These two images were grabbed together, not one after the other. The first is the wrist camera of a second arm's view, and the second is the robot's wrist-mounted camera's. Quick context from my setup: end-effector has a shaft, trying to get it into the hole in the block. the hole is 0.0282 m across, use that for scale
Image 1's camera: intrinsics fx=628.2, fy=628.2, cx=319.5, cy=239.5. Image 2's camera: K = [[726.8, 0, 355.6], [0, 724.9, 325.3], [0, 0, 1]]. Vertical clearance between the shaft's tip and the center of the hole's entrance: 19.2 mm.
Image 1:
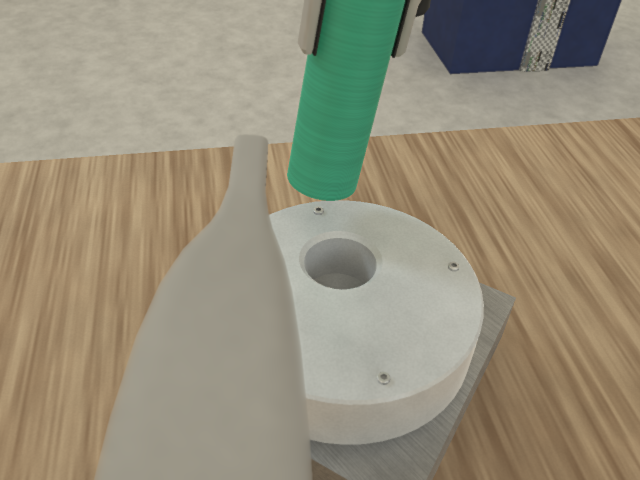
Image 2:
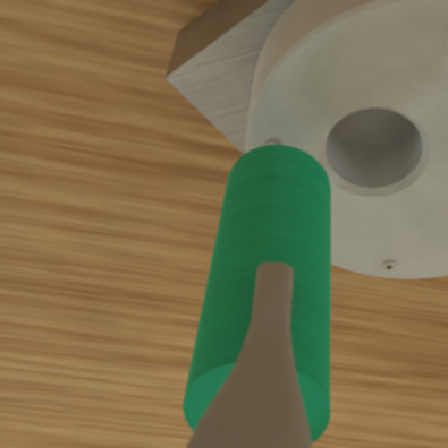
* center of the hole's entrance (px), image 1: (340,258)
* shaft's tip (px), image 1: (322,179)
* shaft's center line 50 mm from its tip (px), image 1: (347,60)
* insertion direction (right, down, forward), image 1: [-0.04, 0.73, 0.68]
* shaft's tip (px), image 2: (279,191)
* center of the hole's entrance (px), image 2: (374,154)
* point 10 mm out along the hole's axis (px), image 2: (375,176)
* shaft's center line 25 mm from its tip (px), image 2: (273,246)
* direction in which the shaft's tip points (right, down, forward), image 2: [-0.02, -0.68, 0.73]
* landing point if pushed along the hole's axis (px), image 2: (283,146)
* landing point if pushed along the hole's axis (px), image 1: (320,216)

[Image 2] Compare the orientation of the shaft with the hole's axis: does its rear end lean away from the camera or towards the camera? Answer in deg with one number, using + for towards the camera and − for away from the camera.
8

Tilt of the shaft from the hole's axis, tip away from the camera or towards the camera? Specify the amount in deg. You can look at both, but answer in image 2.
away, 8°

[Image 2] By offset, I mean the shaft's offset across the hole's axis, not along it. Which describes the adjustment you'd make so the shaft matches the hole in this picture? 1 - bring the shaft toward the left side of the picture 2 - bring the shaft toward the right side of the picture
2

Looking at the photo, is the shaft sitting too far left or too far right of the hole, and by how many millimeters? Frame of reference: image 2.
Too far left, 26 mm

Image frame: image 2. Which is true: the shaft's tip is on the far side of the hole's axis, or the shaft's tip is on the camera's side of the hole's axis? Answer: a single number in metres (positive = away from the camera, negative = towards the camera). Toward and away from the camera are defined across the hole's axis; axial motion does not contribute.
-0.002

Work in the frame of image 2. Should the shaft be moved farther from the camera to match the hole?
Yes
